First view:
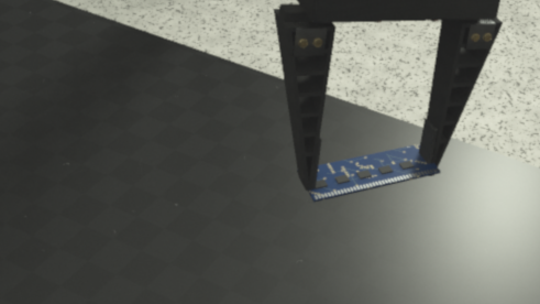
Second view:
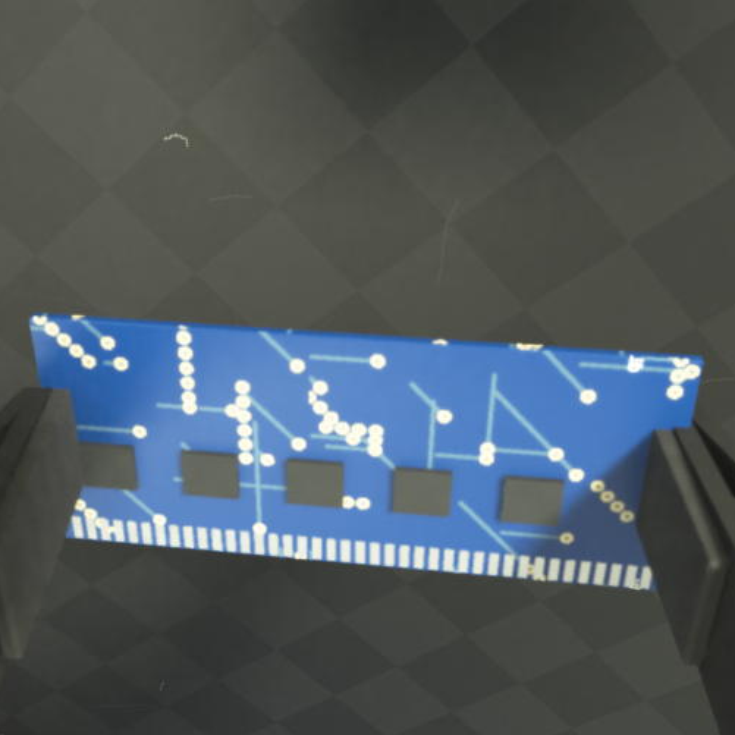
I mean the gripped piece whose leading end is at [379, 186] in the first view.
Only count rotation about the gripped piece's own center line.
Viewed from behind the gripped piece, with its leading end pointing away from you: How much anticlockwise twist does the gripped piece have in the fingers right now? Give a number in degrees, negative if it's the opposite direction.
-7
